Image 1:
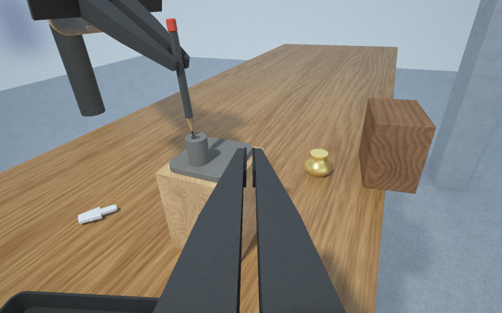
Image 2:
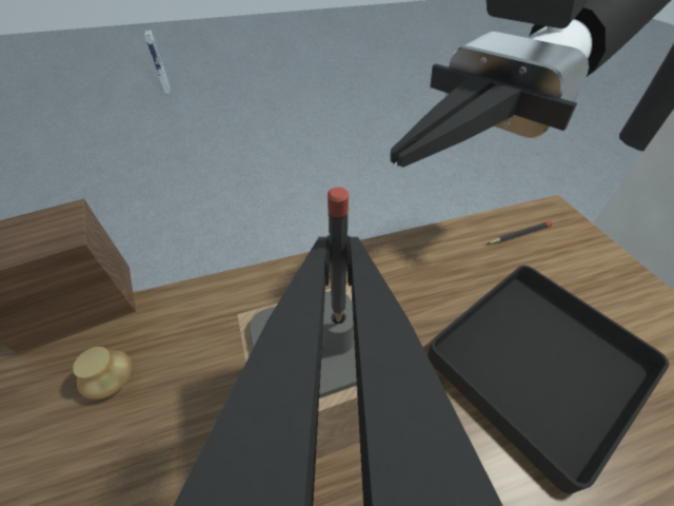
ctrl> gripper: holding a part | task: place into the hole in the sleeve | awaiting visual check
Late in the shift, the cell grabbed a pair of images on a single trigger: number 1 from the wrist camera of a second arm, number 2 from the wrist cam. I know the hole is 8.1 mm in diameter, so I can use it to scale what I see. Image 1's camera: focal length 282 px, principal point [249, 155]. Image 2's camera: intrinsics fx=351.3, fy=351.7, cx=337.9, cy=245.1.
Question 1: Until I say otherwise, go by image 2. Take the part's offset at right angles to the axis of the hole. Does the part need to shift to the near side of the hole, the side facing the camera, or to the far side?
far
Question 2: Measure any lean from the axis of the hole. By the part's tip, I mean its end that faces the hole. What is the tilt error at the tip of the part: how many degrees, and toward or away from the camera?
4.1° away from the camera
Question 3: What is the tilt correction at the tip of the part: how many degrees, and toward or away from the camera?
4.1° toward the camera
